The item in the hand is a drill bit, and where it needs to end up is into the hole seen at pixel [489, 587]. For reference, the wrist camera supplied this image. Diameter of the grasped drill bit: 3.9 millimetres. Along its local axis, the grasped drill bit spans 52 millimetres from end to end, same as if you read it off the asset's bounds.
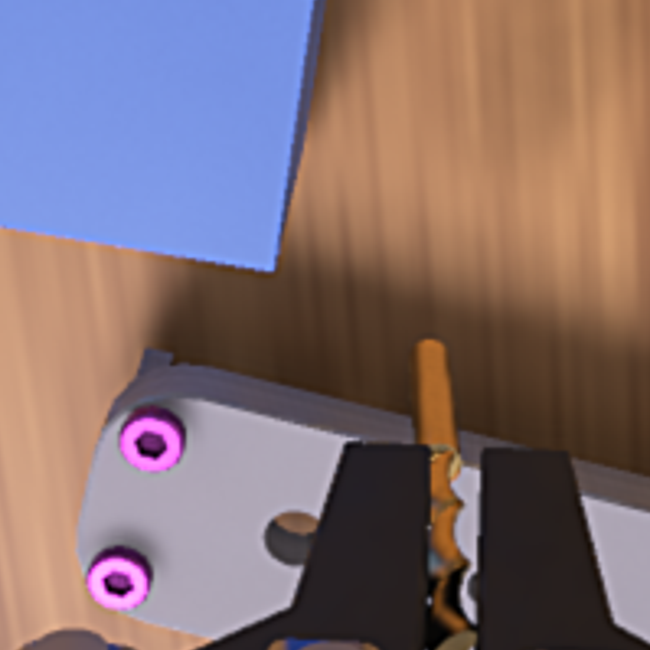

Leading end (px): (429, 357)
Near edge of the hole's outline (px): (490, 568)
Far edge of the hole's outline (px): (489, 607)
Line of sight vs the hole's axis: 34.5°
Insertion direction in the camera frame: [0.09, -0.37, 0.92]

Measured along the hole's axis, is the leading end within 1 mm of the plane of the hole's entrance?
No
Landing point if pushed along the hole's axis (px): (429, 342)

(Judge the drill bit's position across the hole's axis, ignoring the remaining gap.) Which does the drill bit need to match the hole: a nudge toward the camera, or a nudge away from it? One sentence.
It needs a nudge away from the camera.

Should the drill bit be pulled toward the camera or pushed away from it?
pushed

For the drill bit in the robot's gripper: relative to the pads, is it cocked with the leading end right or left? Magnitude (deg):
Left, 3.4°

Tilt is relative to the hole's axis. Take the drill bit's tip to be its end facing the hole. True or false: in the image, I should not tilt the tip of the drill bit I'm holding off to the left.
True

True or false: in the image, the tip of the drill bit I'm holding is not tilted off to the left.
False

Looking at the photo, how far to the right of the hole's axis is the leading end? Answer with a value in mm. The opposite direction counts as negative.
-6.5

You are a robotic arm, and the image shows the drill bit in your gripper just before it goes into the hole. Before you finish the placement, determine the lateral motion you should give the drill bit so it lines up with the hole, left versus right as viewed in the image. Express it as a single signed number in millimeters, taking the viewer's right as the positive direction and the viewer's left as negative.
+6.5 mm

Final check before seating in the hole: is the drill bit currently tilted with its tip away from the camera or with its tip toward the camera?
It is tilted with its tip 5.6° away from the camera.
